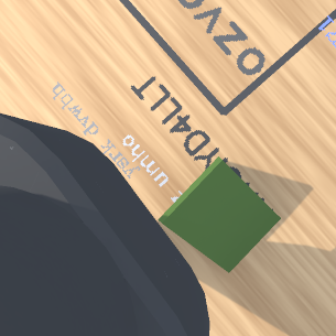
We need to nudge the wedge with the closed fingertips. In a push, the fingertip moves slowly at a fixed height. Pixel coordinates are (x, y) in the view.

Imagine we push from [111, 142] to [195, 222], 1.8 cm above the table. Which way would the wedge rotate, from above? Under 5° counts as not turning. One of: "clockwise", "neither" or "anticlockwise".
anticlockwise
